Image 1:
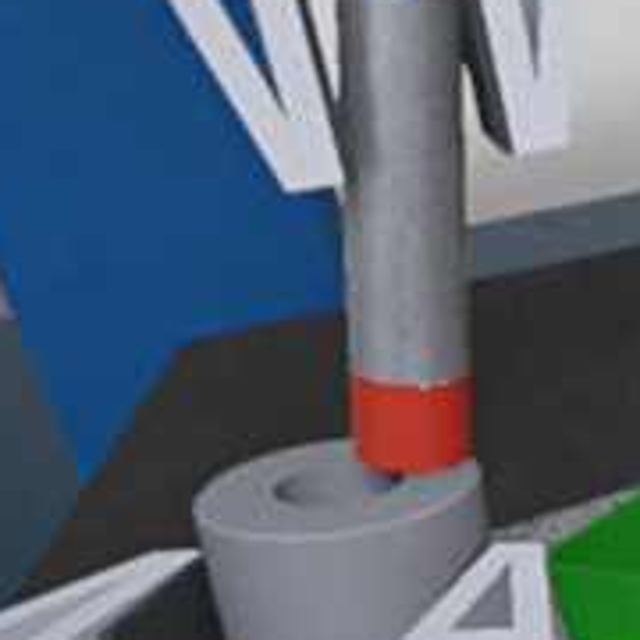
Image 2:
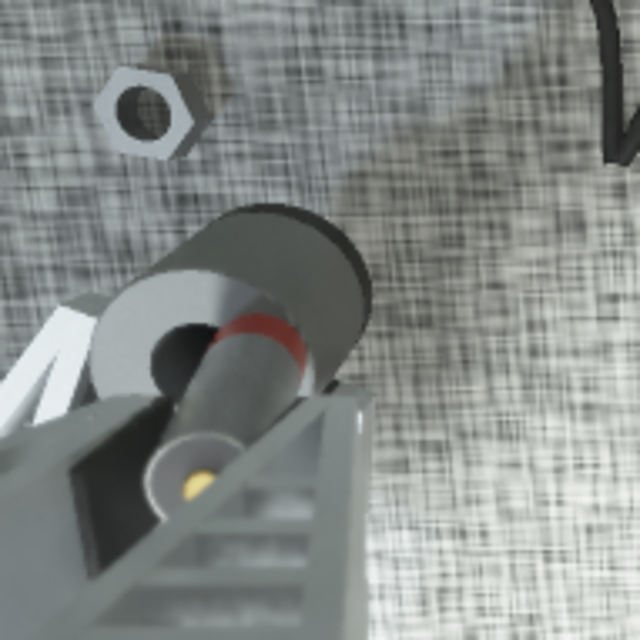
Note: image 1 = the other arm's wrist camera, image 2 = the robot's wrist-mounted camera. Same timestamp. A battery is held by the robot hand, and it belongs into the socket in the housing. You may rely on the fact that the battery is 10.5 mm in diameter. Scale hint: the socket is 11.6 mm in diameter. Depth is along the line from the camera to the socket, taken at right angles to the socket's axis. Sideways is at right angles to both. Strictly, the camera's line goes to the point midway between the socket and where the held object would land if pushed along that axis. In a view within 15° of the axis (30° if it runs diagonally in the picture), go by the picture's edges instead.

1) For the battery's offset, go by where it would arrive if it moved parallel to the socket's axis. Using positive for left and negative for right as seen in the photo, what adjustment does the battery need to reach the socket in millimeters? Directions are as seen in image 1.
+6.8 mm
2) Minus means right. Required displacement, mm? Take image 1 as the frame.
6.8 mm
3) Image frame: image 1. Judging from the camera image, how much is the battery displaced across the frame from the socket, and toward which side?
6.8 mm toward the right
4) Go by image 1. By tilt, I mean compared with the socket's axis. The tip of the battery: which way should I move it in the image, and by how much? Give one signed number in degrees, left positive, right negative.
-8°
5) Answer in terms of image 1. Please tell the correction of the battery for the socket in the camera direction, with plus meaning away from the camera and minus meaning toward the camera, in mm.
-2.3 mm
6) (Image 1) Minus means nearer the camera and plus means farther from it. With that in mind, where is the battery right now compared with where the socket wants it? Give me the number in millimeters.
+2.3 mm
